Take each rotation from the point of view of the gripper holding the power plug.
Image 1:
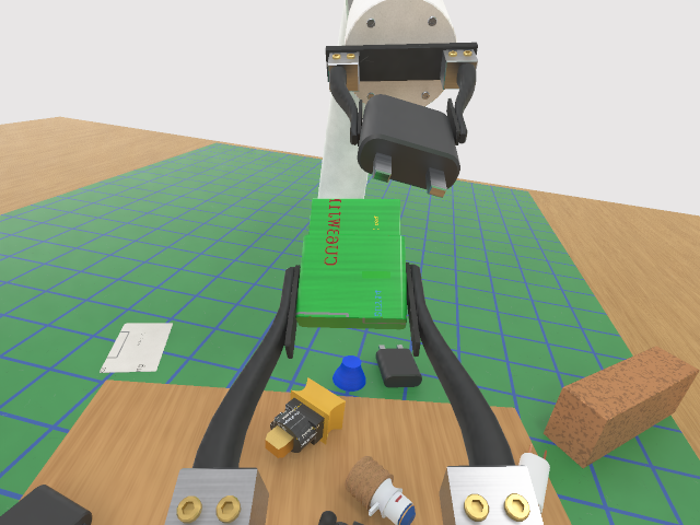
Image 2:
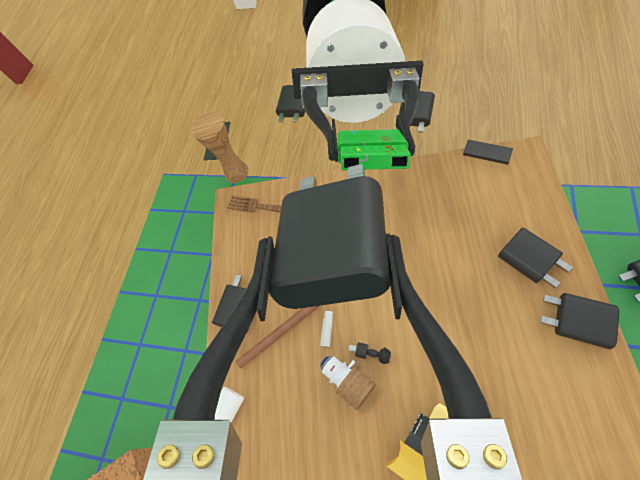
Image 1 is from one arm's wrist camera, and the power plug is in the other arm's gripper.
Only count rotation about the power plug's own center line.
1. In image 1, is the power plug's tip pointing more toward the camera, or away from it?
toward
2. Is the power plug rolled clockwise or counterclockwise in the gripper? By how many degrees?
17 degrees counterclockwise
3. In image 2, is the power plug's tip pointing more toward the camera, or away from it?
away
